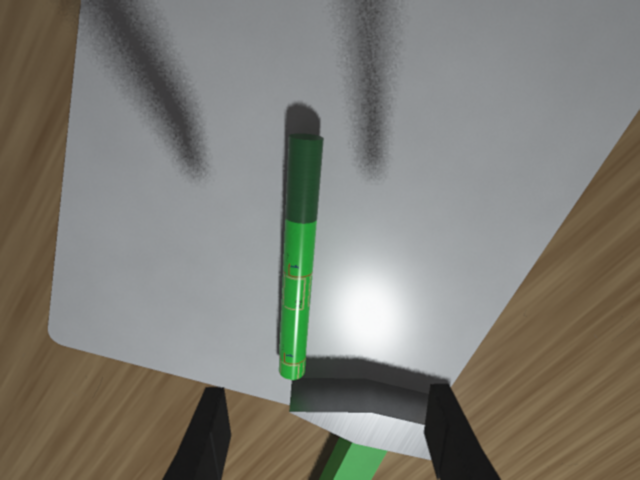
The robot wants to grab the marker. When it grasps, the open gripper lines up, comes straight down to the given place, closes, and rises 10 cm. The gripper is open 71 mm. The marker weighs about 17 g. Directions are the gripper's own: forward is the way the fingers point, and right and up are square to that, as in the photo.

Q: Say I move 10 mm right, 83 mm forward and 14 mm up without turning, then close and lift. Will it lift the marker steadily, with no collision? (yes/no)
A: yes

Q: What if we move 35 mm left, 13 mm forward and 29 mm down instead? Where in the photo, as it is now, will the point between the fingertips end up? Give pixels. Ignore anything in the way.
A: [242, 438]

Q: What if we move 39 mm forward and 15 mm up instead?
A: [325, 311]

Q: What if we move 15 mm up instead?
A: [327, 377]

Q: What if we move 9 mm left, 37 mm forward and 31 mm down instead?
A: [306, 394]

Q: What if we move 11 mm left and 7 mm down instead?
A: [297, 424]
